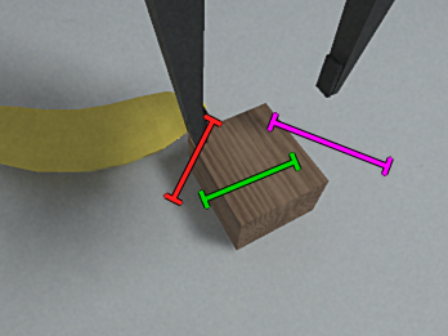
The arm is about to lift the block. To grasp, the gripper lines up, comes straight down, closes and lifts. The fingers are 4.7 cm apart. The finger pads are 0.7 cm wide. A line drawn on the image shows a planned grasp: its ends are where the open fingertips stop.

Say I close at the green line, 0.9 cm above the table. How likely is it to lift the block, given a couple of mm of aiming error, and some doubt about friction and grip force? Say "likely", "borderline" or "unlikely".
likely
